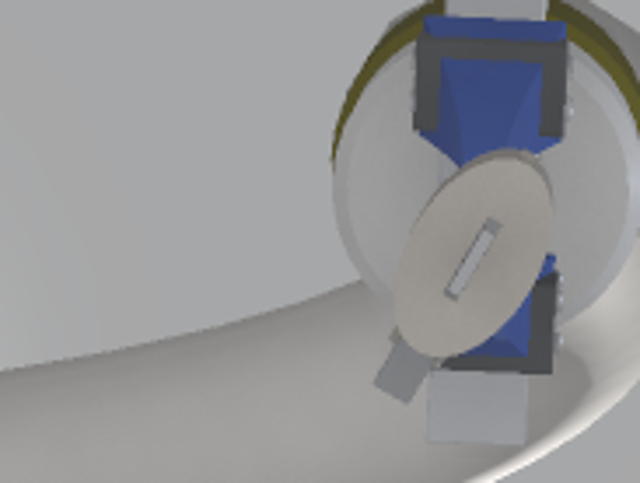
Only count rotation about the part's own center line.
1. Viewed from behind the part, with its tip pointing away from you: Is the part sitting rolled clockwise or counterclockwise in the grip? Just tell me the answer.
counterclockwise
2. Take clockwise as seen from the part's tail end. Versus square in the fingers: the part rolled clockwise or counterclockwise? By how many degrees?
27.9 degrees counterclockwise
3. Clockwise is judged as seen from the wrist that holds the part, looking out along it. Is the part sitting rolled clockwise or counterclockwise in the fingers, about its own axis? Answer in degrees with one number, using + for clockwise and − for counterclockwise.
-27.9
